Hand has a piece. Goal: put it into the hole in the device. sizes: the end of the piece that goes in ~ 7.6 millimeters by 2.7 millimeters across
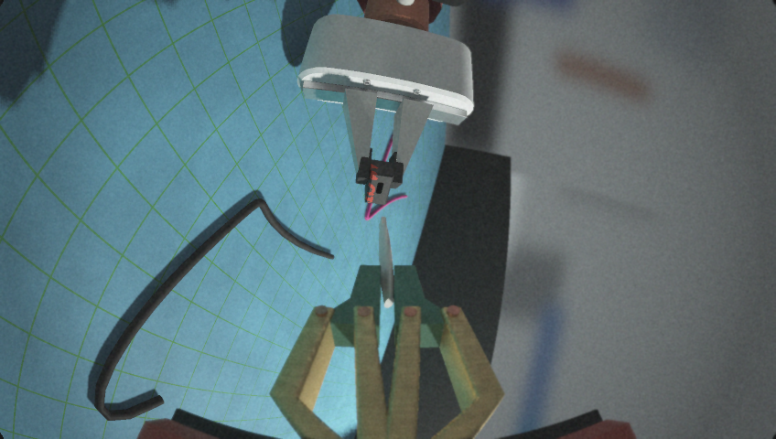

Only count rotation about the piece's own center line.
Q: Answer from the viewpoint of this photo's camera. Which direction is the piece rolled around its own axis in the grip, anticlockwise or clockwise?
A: Clockwise

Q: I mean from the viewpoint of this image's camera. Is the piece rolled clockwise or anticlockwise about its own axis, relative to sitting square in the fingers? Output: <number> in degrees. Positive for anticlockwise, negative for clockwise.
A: -12.5
